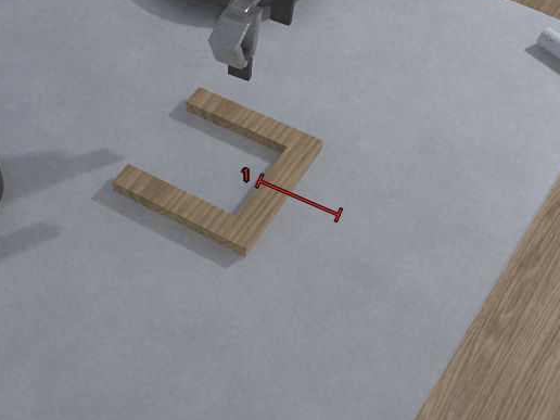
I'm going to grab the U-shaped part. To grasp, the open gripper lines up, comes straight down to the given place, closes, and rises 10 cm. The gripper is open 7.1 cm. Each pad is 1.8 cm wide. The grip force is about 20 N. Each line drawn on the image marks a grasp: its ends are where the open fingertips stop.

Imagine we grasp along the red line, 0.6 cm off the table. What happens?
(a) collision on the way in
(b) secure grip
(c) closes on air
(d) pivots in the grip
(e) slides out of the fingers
b
